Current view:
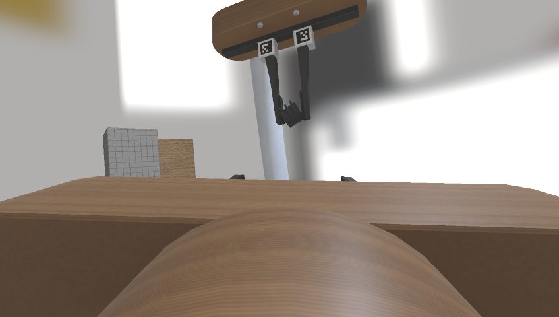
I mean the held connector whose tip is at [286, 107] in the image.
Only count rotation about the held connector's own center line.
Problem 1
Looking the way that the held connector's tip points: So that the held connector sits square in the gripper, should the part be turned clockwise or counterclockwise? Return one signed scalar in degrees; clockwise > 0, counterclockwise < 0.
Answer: -26.5

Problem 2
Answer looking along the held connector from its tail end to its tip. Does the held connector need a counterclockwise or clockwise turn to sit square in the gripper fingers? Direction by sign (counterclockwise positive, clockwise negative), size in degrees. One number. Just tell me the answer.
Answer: 26.5

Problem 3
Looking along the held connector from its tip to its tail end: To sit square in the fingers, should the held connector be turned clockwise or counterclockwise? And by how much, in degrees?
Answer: 26.5° clockwise

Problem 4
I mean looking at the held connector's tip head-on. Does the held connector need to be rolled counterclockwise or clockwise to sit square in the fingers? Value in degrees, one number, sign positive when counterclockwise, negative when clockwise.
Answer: -26.5
